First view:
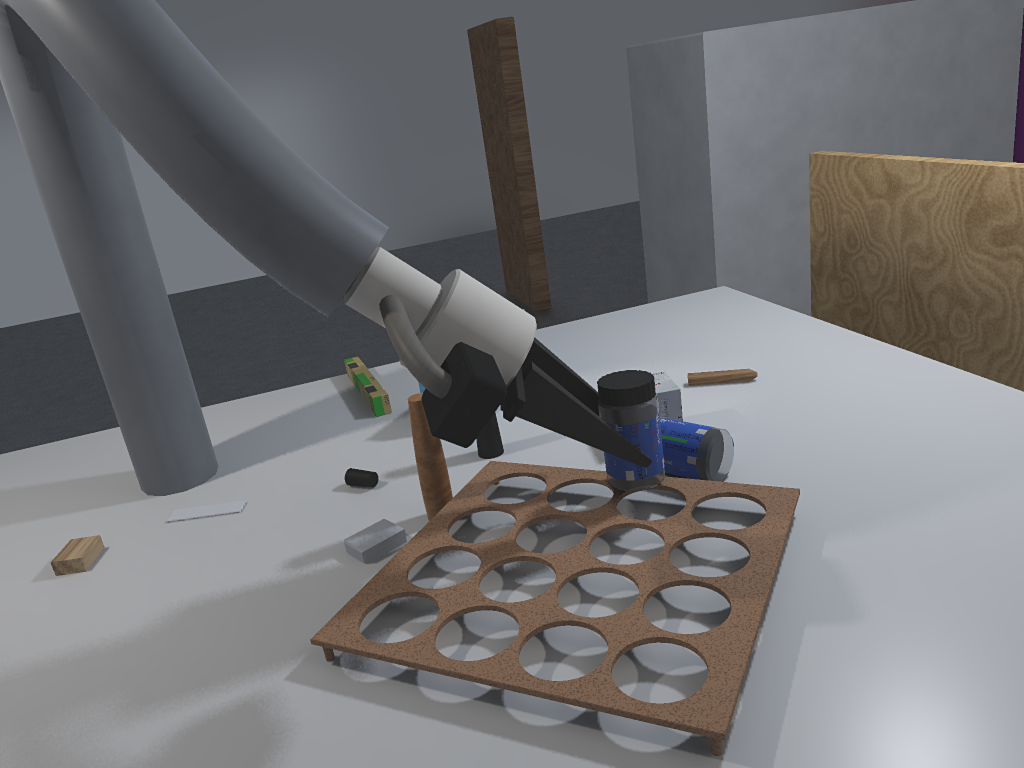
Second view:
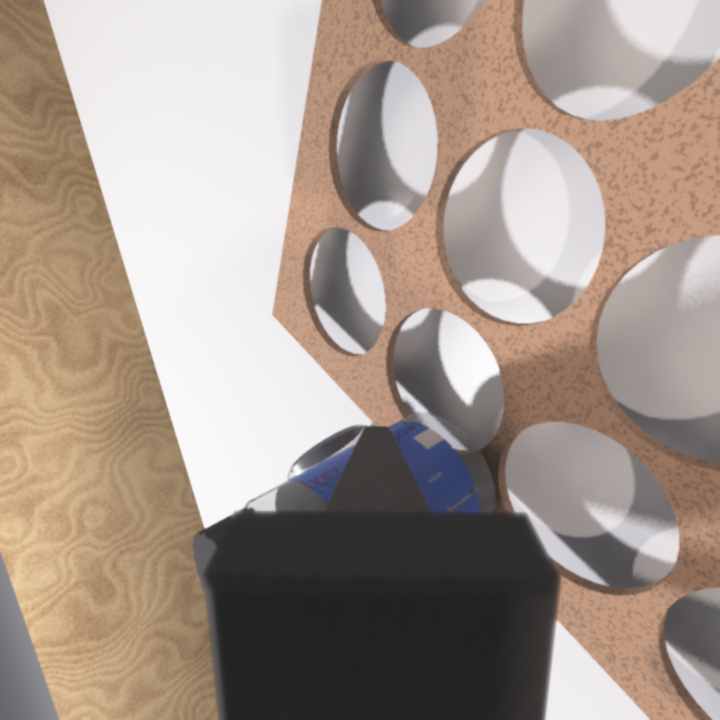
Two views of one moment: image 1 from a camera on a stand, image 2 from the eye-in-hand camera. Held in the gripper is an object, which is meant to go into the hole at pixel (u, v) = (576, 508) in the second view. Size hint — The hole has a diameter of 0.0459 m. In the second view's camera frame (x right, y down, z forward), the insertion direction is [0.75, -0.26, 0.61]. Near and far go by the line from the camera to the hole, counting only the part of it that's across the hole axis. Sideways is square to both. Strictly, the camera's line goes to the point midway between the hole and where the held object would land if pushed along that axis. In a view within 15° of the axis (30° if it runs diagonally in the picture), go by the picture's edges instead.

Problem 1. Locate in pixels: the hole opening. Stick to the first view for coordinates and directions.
[580, 494]
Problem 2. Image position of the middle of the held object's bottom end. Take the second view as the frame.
[444, 469]
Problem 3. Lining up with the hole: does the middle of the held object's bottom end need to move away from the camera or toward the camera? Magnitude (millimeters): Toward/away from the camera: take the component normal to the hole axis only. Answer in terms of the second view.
toward, 28.0 mm
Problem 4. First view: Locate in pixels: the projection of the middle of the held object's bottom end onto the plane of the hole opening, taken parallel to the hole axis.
[636, 484]
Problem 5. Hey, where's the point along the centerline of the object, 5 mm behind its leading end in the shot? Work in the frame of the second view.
[434, 476]
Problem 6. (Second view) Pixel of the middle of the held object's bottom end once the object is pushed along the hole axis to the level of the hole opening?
[452, 464]
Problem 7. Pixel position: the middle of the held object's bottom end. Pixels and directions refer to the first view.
[636, 479]
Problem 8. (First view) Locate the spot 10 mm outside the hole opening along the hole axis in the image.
[578, 481]
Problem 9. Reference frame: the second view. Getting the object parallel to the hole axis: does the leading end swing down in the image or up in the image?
down
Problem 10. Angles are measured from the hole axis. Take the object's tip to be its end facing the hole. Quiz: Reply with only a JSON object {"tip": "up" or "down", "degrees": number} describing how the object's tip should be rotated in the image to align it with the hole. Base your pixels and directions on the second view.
{"tip": "down", "degrees": 2}
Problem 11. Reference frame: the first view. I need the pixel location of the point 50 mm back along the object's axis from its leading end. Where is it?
[628, 411]
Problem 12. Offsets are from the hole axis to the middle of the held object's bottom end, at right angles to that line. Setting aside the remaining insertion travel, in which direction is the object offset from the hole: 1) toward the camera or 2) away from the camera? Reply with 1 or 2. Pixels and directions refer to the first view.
2
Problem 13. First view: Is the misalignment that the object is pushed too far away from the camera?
Yes
